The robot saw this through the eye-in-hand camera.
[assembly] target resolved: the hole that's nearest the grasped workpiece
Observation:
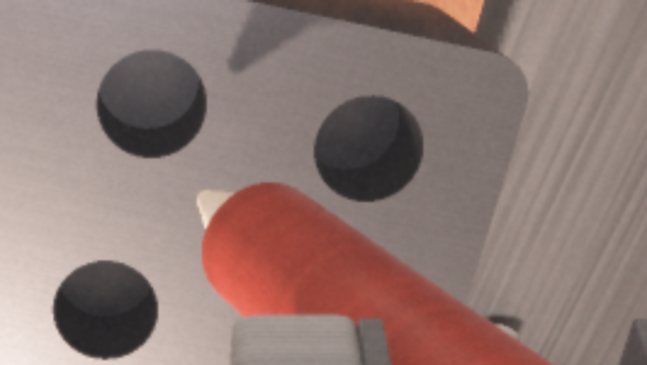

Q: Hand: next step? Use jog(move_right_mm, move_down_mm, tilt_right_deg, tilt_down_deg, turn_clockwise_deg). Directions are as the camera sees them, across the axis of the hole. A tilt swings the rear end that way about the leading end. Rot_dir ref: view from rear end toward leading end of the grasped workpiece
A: jog(-5.9, -7.5, -17, -1, 0)
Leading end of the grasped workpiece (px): (205, 198)
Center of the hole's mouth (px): (151, 104)
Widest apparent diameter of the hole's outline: 111 px
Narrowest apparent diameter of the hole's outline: 108 px
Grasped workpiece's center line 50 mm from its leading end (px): (408, 363)
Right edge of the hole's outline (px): (207, 104)
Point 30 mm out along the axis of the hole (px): (160, 165)
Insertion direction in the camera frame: [0.00, -0.31, 0.95]
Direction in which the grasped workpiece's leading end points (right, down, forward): [-0.29, -0.32, 0.90]

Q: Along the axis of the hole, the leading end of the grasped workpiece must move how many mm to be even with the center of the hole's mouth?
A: Unclear when looking along the axis: probably 14 to 34 mm. A side view would help.
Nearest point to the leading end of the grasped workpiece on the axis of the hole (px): (156, 136)
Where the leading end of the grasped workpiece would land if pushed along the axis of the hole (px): (196, 162)
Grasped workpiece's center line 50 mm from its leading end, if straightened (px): (243, 362)
